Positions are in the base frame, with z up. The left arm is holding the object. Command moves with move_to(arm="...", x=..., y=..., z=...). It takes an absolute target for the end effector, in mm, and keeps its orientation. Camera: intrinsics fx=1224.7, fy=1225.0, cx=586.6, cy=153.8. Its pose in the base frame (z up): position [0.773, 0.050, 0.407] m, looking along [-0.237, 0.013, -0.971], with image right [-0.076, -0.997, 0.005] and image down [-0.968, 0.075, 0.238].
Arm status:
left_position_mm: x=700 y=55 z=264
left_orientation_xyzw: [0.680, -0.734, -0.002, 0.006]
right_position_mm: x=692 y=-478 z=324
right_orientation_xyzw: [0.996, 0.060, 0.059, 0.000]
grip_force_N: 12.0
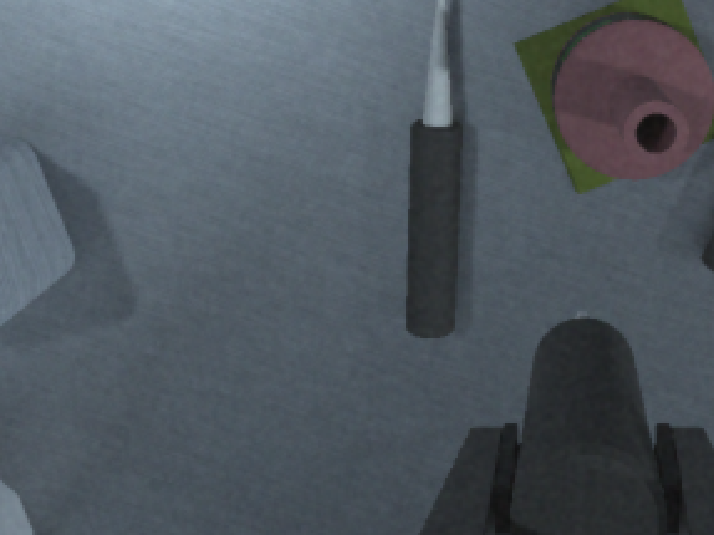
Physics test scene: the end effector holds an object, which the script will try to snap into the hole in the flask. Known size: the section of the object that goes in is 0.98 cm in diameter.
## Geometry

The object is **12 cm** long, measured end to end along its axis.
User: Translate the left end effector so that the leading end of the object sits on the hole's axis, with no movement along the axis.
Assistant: move_to(arm="left", x=718, y=27, z=262)
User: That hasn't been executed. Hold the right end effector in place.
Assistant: move_to(arm="right", x=692, y=-478, z=324)
